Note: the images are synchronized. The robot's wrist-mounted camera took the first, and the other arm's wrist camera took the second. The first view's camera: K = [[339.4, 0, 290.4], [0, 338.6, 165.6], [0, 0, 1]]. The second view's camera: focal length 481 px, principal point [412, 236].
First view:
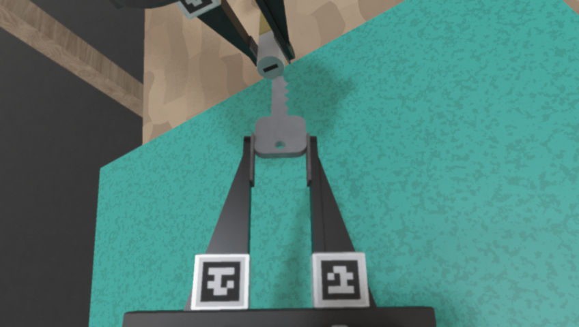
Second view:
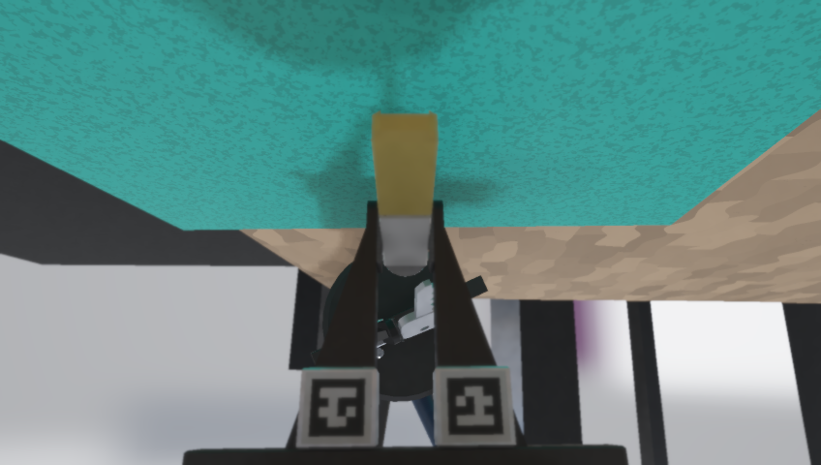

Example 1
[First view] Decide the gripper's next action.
Turn the gripped key 22 deg counterclockwise, as seen from its back end. Shift the gripped key 4.9 mm left and 5.6 mm away from the camera. Then push it straight in.
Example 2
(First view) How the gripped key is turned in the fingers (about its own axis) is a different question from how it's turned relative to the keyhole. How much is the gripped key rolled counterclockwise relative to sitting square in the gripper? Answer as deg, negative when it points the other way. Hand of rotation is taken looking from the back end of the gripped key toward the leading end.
+3
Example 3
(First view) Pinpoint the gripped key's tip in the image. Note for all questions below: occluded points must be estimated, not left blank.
[280, 78]
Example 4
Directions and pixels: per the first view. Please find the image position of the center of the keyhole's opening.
[270, 68]
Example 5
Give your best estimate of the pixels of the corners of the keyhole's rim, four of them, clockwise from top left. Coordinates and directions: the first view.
[262, 69], [276, 63], [278, 67], [264, 72]
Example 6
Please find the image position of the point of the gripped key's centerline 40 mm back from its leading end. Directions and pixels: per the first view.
[280, 142]
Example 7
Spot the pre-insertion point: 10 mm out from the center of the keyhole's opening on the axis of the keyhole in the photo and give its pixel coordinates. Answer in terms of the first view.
[270, 80]
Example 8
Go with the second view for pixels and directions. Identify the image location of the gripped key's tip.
[427, 283]
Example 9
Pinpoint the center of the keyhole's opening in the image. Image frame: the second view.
[405, 255]
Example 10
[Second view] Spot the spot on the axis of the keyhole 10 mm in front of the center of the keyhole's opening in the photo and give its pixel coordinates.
[405, 268]
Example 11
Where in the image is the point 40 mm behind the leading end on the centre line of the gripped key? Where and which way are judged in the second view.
[423, 323]
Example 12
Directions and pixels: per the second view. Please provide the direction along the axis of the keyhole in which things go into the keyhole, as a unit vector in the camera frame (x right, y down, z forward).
[0.01, -0.46, -0.89]
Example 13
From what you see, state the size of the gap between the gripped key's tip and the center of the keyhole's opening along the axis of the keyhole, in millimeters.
15.1 mm
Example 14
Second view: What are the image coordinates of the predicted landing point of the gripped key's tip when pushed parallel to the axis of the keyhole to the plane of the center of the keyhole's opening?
[429, 263]
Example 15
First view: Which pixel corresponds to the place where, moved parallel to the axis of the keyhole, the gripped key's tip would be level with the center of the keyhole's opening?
[280, 58]
